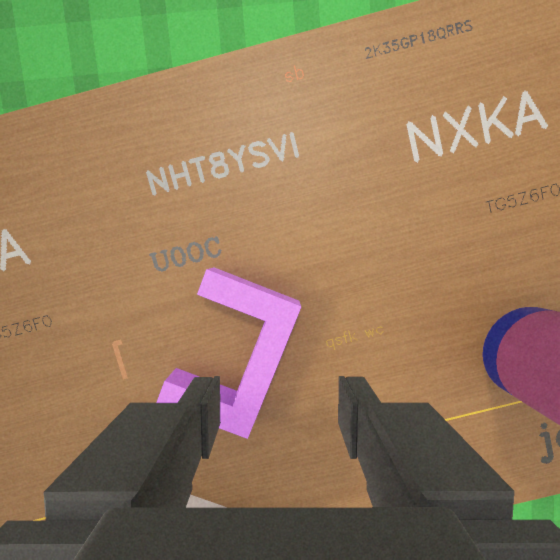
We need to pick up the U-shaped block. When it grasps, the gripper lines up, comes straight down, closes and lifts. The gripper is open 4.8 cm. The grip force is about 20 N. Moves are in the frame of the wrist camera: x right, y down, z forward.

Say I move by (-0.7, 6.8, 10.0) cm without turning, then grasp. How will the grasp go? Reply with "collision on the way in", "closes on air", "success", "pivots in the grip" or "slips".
closes on air
